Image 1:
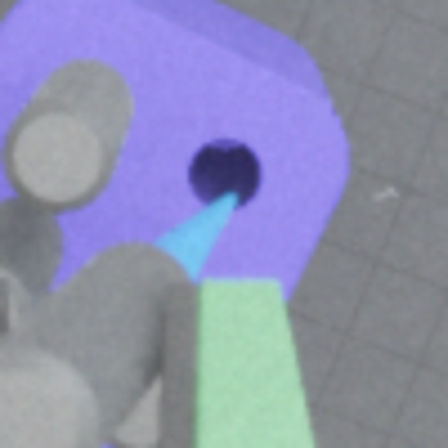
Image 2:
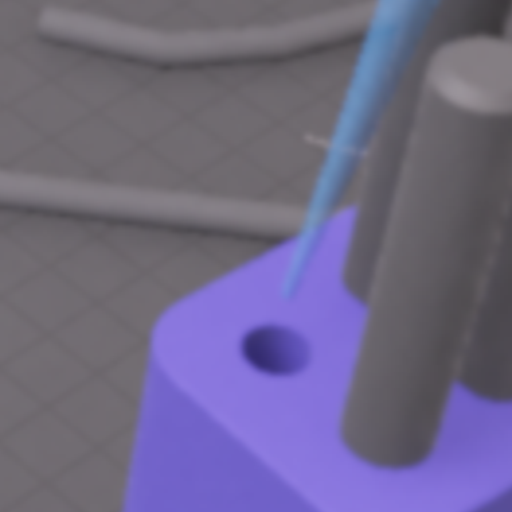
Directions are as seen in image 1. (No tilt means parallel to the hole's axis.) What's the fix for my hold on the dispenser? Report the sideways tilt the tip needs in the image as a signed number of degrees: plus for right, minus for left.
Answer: -6.8°
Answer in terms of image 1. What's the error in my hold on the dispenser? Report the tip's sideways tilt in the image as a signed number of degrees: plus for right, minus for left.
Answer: 6.8°
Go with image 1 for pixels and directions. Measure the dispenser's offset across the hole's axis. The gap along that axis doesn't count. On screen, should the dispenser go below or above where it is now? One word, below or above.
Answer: above
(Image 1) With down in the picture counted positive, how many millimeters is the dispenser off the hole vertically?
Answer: 1.5 mm
